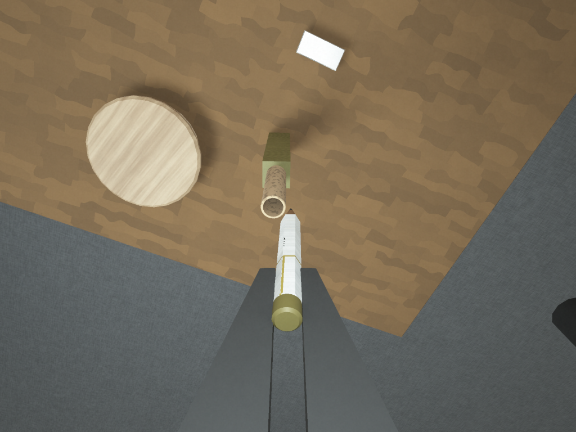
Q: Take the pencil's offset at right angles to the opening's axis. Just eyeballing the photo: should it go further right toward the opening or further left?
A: It should go further left.
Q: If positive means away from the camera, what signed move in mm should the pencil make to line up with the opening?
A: +1.5 mm
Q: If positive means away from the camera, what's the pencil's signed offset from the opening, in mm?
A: -1.5 mm
